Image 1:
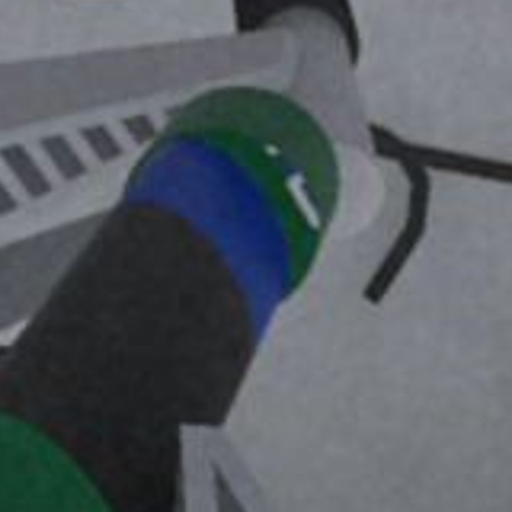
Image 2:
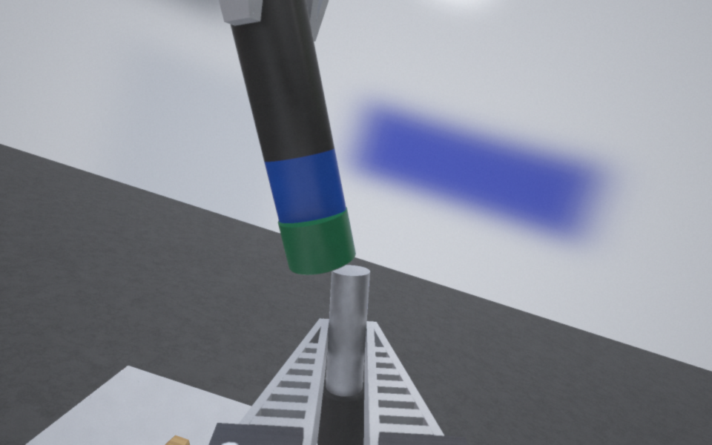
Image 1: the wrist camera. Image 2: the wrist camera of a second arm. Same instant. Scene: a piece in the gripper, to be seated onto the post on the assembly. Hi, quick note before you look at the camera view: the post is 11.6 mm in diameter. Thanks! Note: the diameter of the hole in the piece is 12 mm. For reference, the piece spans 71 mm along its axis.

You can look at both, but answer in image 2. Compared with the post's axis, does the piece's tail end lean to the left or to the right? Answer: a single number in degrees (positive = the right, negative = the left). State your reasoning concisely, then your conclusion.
Leading end at (322, 260)
50 mm back along its center line: (282, 79)
If it were straight, that would be at (331, 79)
The difference has a component of 45.9 px to the left
At about 3.86 px/mm, that's 45.9 / 3.86 = 11.9 mm
Its tail end leans asin(11.9 / 50) = 14° that way, so its leading end points to the right
=> -14
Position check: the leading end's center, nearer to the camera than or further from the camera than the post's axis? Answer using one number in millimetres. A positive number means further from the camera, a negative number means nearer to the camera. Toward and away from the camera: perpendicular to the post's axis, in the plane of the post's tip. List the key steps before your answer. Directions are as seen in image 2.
Image 2: leading end at (322, 260), post at (350, 270)
Image 1: leading end at (246, 175), post at (328, 192)
Let g be the gap along the axis, d the offset away from image 2's camera, and s the offset to the right in image 2
s ≈ -8.5 mm
In image 2 it looks 2.4 mm out along the axis: 0.96 g + 0.27 d + 0.01 s = 2.4
In image 1 it looks -8.0 mm across the axis (right is positive): 0.93 d + 0.38 s = -8.0
Solving: g = 4.0 mm, d = -5.1 mm
=> -5.1
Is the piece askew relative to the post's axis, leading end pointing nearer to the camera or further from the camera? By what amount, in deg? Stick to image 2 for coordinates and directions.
8 degrees further
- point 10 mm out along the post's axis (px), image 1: (338, 238)
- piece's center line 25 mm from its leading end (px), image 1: (191, 269)
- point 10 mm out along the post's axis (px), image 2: (352, 237)
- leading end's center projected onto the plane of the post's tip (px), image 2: (321, 273)
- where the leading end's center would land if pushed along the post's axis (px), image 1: (243, 157)
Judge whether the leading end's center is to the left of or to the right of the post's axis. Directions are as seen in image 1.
left
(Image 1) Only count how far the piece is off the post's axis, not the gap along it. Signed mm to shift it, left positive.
-8.2 mm
